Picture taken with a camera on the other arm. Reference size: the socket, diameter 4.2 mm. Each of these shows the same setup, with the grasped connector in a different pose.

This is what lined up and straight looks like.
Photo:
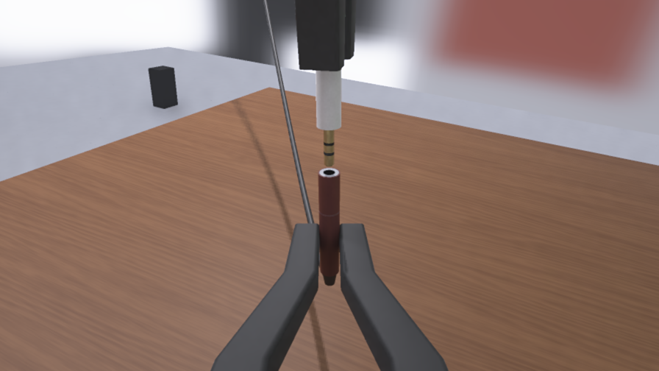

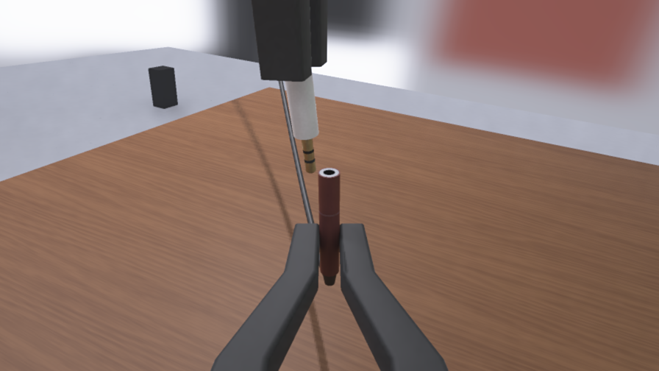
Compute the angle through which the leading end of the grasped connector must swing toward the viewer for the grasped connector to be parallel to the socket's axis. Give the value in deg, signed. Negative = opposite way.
7
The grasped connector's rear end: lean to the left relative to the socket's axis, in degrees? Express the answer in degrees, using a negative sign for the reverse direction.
5

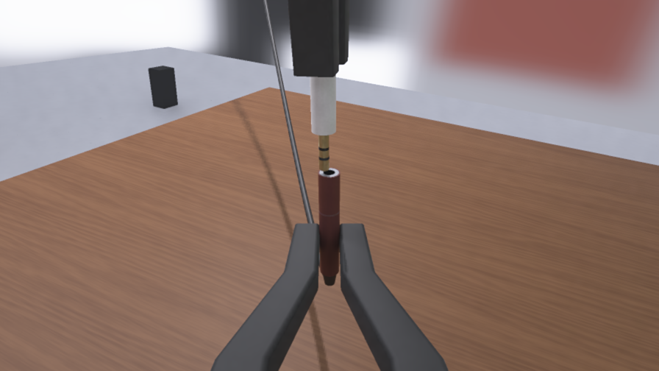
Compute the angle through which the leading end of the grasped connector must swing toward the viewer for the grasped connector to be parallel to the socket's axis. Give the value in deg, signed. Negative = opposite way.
0
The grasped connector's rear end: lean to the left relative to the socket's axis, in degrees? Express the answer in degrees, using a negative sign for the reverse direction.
0

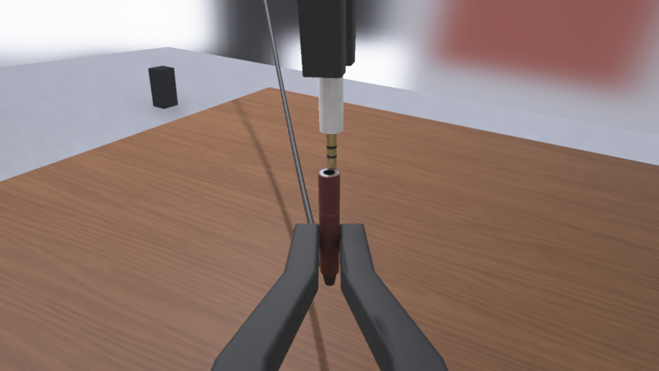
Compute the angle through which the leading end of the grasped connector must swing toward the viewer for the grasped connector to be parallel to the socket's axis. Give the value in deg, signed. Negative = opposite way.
0
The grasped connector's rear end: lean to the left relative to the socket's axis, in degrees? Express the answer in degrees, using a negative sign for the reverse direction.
1

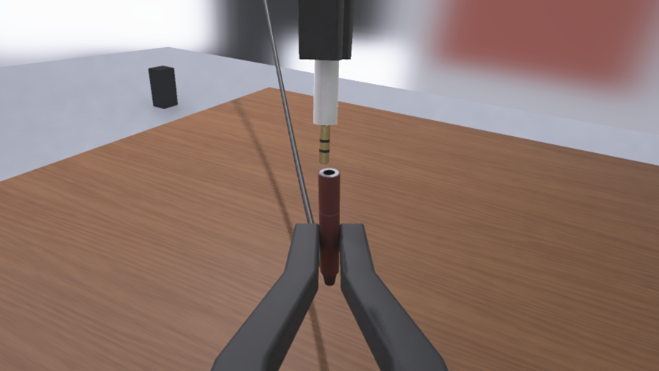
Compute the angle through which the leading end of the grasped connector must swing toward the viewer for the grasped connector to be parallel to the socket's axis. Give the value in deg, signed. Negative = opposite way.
-9
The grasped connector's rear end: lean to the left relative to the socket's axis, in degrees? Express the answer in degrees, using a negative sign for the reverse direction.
-2

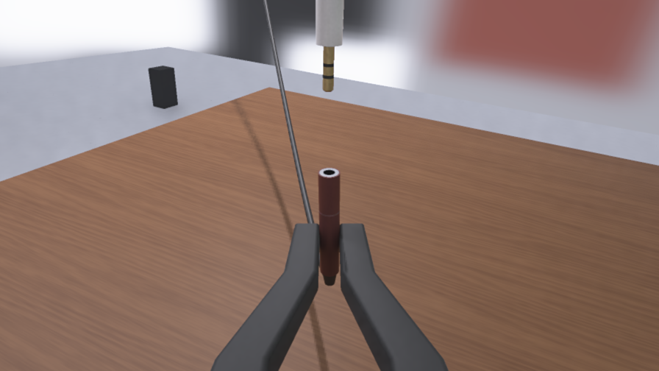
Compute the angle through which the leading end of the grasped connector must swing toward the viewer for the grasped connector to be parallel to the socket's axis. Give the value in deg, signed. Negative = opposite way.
1
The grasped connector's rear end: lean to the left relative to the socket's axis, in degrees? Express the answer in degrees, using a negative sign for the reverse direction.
-1

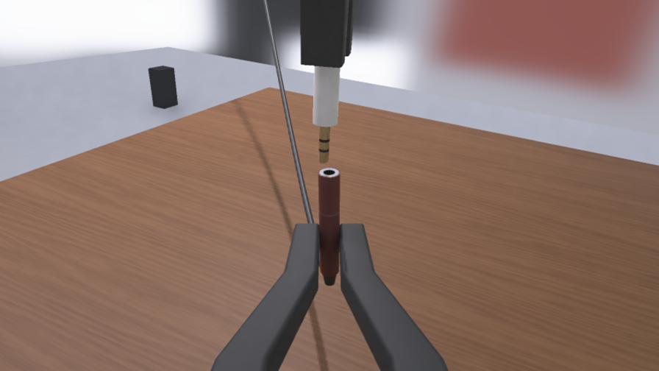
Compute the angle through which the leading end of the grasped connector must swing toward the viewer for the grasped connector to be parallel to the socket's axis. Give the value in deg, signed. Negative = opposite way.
0
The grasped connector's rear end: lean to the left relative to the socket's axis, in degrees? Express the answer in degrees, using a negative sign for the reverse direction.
-3

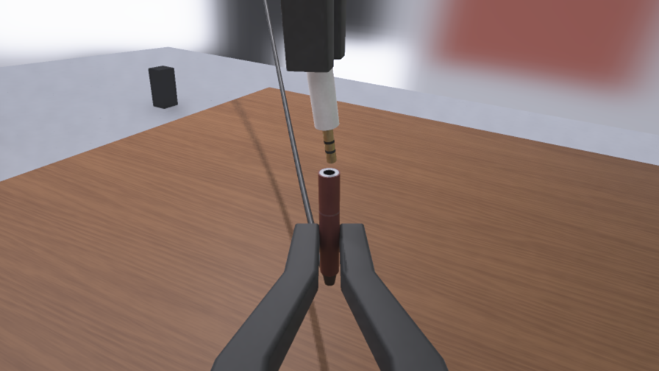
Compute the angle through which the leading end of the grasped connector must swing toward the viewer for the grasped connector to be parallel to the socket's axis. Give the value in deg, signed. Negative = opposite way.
7
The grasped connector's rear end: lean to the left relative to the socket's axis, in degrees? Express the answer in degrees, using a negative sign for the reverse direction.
6
